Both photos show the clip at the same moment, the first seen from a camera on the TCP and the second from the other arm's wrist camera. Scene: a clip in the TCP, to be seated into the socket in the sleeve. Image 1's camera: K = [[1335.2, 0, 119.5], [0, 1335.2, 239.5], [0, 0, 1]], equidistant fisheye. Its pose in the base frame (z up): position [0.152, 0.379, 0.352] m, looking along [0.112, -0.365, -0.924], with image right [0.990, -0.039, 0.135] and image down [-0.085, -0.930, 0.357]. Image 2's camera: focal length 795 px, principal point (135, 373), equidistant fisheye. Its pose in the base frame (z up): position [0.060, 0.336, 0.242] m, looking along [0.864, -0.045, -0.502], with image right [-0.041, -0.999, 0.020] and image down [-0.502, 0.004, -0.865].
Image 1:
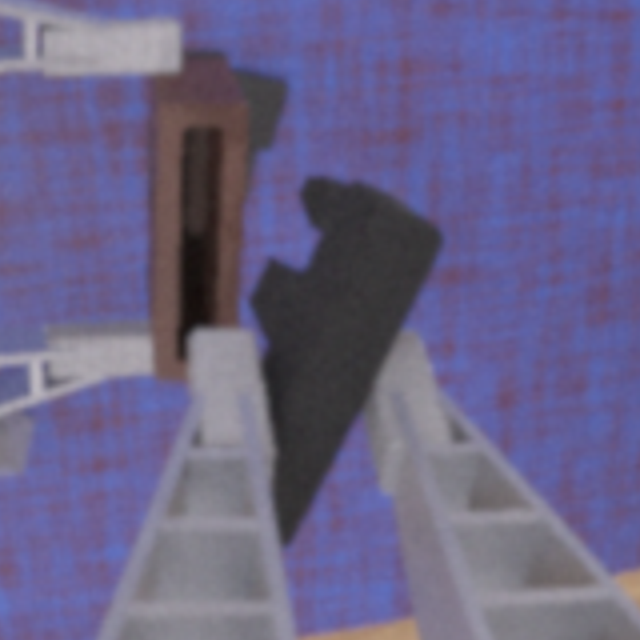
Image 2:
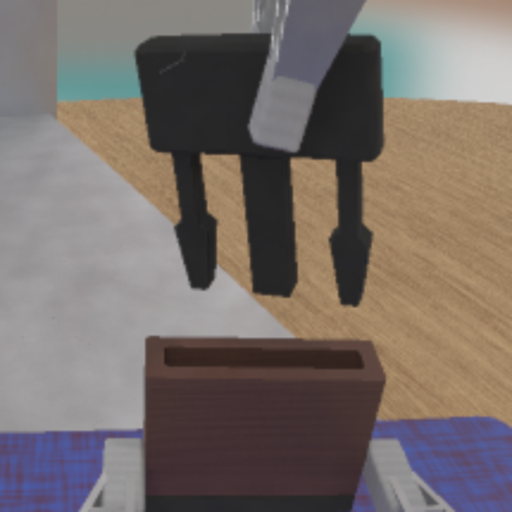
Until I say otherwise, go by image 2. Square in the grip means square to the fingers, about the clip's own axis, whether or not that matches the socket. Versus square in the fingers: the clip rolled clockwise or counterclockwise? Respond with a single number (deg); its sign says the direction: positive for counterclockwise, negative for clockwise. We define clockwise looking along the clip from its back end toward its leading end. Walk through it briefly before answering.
Across its leading end, its midline runs from (194, 281) to (361, 299)
Square in the fingers, that would run from (188, 300) to (360, 279)
So it's rolled about 24° clockwise
Answer: -24
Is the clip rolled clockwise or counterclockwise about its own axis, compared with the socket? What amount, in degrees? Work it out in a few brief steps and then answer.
Across its leading end, its midline runs from (194, 281) to (361, 299)
Matched to the socket, that would run from (188, 300) to (360, 279)
So it's rolled about 24° clockwise
Answer: 24° clockwise
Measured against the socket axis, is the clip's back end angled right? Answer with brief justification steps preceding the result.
Leading end at (275, 289)
30 mm back along its center line: (263, 140)
If it were straight, that would be at (292, 140)
The difference has a component of 28.6 px left
At about 5.85 px/mm, that's 28.6 / 5.85 = 4.9 mm
Its back end leans asin(4.9 / 30) = 9° that way, so its leading end points right
Answer: no
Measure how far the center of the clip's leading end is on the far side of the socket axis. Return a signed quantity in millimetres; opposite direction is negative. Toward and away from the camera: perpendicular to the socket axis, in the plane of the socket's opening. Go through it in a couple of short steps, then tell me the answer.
Image 2: leading end at (275, 289), socket at (265, 357)
Image 1: leading end at (275, 286), socket at (199, 248)
Let g be the gap along the axis, d the offset away from image 2's camera, and s the offset to the right in image 2
s ≈ 0.3 mm
In image 2 it looks 13.1 mm out along the axis: 0.82 g + 0.58 d = 13.1
In image 1 it looks 9.7 mm across the axis (right is positive): 0.92 d - 0.39 s = 9.7
Solving: g = 8.4 mm, d = 10.7 mm
Answer: 10.7
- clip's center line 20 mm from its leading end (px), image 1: (296, 321)
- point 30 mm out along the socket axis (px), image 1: (215, 333)
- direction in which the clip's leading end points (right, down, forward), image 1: [-0.02, -0.19, 0.98]
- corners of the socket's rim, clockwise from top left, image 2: (163, 346), (358, 350), (366, 369), (164, 366)
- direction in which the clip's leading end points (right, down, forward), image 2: [0.15, 0.79, 0.59]
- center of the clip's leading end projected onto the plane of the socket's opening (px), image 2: (271, 326)
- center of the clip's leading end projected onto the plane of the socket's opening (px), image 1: (268, 264)
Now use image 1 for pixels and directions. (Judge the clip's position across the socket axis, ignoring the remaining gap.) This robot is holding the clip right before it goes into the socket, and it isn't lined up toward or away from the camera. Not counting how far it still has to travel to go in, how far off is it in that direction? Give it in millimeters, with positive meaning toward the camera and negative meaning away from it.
-5.1 mm
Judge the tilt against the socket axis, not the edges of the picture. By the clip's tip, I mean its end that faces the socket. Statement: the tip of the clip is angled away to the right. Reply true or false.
false
